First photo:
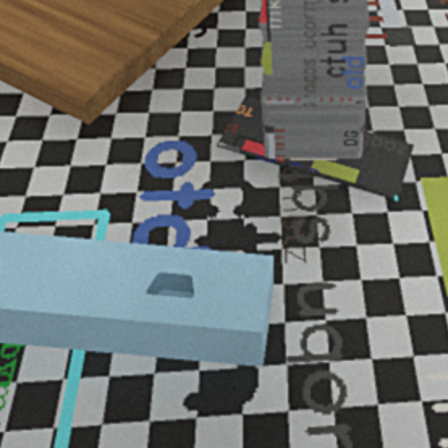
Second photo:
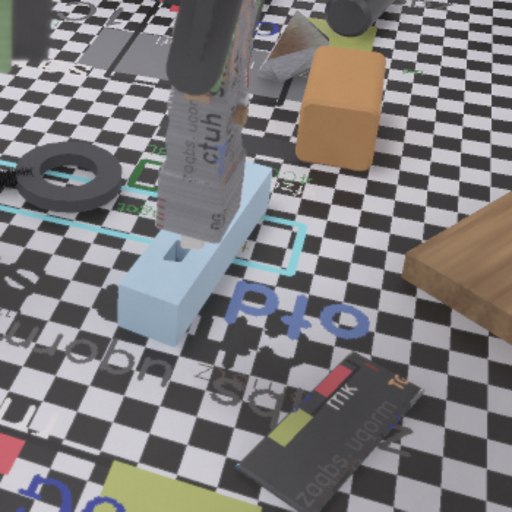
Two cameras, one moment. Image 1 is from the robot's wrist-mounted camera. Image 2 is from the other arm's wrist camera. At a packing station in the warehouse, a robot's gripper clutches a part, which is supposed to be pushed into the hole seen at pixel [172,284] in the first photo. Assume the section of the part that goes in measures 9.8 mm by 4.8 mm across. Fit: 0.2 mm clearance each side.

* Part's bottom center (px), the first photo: (313, 151)
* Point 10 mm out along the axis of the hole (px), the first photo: (168, 258)
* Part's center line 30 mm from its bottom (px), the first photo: (314, 39)
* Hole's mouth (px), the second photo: (178, 252)
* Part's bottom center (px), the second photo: (196, 239)
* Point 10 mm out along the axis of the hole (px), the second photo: (179, 223)
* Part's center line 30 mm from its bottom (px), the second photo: (206, 129)
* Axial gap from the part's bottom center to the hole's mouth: 28.5 mm
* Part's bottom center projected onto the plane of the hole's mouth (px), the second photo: (189, 330)
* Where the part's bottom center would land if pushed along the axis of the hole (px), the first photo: (307, 233)
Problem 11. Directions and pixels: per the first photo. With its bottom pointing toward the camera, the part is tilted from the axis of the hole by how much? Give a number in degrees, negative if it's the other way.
0
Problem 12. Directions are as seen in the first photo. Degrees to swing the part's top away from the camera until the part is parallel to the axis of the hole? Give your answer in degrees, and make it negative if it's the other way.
0
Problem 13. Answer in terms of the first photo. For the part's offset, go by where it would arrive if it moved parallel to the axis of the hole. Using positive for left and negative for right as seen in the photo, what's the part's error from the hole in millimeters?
-29.6 mm
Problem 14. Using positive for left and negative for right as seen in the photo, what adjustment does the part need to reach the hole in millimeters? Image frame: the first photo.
+29.6 mm
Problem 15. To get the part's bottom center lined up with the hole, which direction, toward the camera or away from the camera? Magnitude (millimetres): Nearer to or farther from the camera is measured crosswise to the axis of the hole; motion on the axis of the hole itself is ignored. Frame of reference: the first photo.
Toward, 9.9 mm
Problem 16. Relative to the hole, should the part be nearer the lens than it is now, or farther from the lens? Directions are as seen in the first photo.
Nearer
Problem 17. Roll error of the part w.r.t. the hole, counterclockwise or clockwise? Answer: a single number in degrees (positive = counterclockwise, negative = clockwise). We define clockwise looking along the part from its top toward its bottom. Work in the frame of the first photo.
+4
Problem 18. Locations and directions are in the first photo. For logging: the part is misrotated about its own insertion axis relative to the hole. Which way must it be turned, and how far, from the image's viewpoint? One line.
clockwise 4 degrees
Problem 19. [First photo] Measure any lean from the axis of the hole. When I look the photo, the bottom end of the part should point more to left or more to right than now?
left
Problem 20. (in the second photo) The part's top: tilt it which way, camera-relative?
Toward the camera.
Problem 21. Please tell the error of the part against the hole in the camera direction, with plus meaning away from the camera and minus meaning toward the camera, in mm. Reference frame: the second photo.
-30.9 mm
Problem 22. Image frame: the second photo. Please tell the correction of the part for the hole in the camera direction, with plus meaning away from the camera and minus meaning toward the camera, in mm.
+30.9 mm
